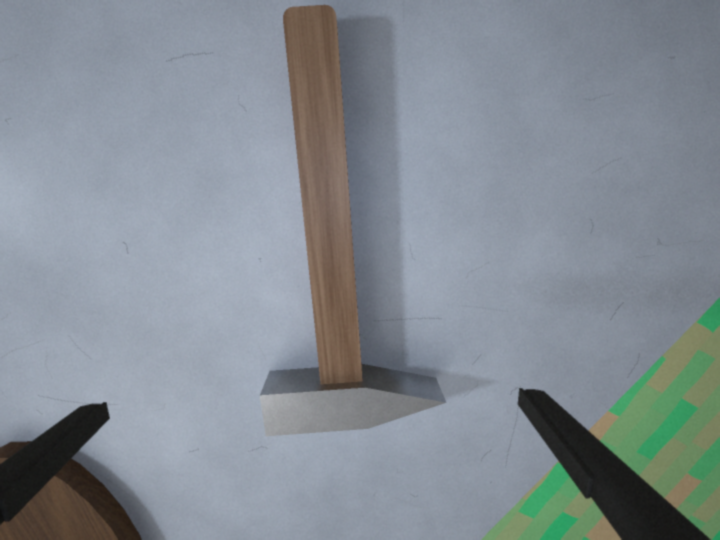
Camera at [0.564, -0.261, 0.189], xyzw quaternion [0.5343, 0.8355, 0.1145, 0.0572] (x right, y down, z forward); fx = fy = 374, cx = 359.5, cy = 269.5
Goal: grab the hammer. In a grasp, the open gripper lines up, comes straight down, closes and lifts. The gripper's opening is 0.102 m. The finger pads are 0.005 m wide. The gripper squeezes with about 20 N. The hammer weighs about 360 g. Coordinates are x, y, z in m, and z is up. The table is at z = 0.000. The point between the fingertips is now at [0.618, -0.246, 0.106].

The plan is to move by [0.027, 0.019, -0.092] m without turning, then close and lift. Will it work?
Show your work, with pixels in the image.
Open fingertips: [245, 354] and [445, 347]
Their height above the table: 0.014 m
Way in: clear.
The fingers overlap it by 0.003 m from their tips.
Width at the pads: 0.020 m
Once gripped, the pads press on it head-on.
Weight: about 360 g
Center of mass: [336, 379], 0.018 m horizontally from the middle of where it's gripped
The pads can hold that.
Answer: Yes

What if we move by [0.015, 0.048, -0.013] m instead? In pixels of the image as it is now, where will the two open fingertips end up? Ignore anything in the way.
[276, 478] and [606, 465]

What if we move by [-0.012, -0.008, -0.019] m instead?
[131, 325] and [486, 315]

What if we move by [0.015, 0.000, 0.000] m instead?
[92, 457] and [487, 442]

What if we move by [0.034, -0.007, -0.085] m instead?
[184, 353] and [394, 346]

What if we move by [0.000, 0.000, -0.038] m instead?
[176, 342] and [471, 334]
